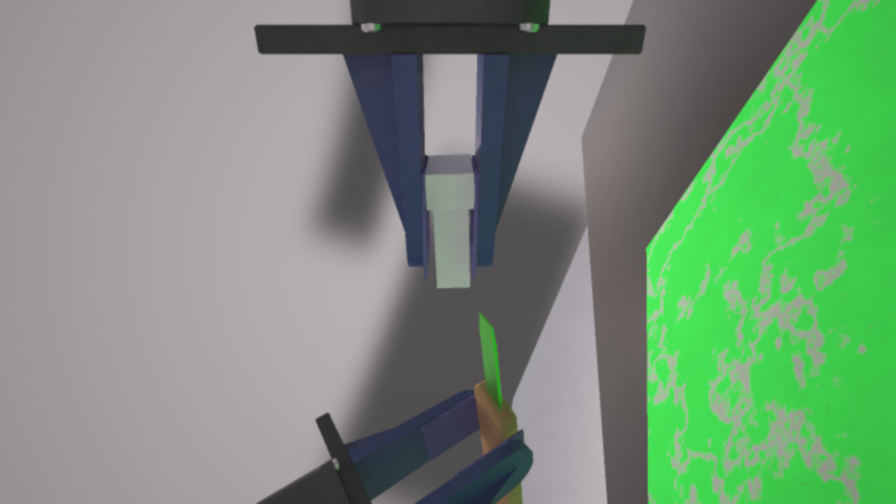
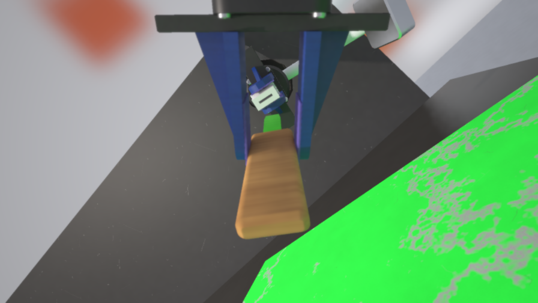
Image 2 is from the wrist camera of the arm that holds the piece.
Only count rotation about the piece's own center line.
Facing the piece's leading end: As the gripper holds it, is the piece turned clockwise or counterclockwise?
clockwise
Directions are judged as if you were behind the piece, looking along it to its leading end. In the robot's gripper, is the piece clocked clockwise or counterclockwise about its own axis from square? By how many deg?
counterclockwise, 10 degrees
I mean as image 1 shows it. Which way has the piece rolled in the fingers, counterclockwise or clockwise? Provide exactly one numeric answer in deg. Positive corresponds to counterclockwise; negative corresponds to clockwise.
-10
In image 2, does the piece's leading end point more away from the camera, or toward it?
away
